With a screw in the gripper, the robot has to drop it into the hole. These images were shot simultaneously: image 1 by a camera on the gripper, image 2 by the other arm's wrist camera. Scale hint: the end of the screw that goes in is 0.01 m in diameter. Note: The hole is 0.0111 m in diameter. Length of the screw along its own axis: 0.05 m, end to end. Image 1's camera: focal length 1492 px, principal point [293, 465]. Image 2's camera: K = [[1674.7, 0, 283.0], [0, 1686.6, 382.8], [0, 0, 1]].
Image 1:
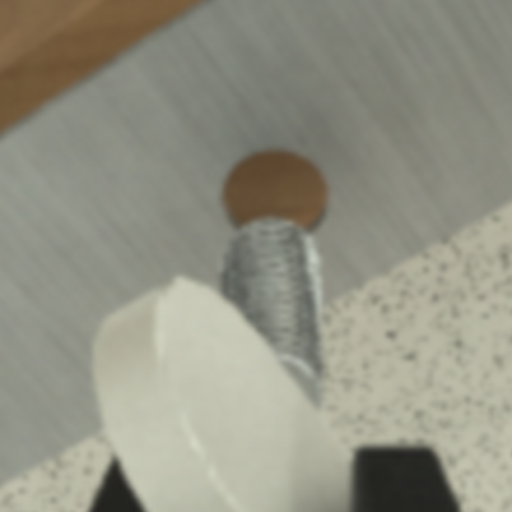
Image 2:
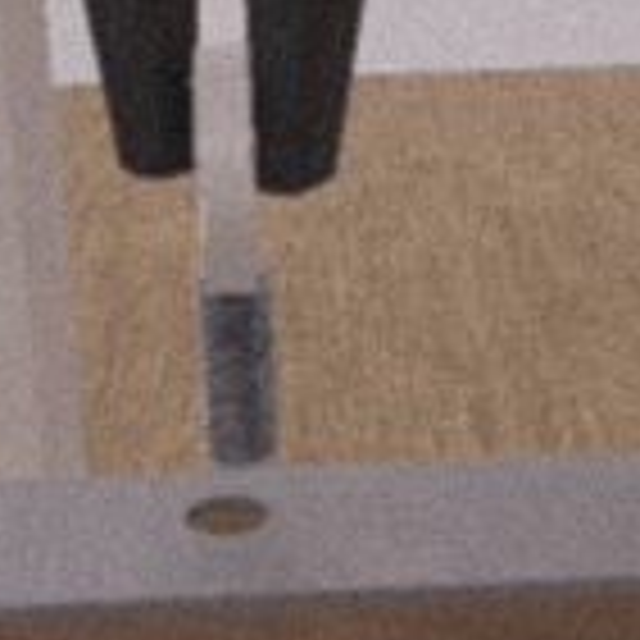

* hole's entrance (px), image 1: [275, 199]
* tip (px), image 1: [271, 259]
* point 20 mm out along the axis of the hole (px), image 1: [273, 298]
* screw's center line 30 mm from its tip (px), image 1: [267, 433]
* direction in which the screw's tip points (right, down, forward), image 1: [0.00, -0.61, 0.79]
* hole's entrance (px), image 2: [227, 514]
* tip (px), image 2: [241, 454]
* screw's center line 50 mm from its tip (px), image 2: [221, 56]
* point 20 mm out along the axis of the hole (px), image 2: [219, 366]
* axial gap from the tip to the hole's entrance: 7.0 mm
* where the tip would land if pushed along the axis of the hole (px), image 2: [243, 505]
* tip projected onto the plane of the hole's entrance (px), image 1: [272, 226]
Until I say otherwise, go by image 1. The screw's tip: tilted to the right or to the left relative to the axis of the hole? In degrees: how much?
0°
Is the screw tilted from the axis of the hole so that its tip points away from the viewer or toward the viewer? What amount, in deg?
0°
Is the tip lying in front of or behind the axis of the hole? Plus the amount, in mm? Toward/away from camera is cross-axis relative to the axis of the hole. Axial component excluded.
behind, 3.2 mm
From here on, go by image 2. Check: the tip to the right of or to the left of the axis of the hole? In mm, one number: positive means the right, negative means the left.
2.1
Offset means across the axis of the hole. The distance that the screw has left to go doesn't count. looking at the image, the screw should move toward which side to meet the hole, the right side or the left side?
the left side
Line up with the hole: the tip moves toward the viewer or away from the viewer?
toward
